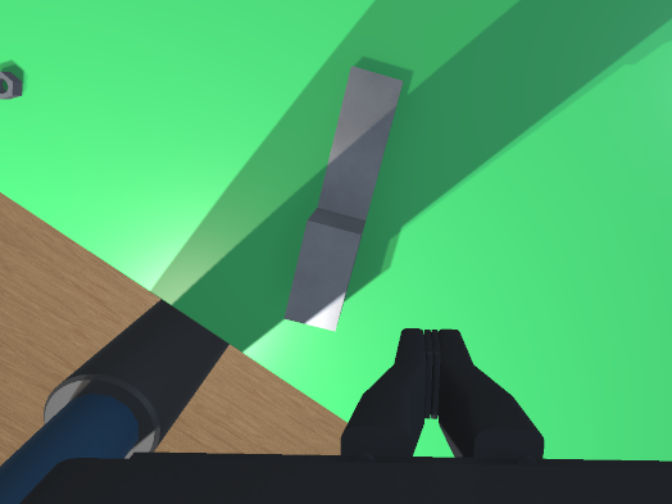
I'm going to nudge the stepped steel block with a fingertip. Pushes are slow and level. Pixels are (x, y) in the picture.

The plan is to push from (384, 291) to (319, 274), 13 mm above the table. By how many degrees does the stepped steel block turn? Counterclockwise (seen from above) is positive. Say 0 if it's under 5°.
-27
